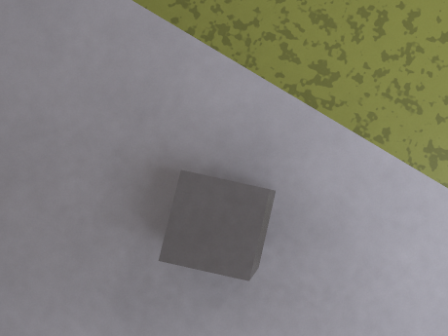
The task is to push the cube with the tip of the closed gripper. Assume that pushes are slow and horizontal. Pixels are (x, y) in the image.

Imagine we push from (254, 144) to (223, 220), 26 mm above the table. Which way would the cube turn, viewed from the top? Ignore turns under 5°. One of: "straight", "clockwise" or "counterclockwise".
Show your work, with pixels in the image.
In the image, it goes mostly down.
The center of mass is at (222, 222).
The push's line passes through the center of mass.
Pushing down, through the center of mass, slides it with almost no turn.
Answer: straight
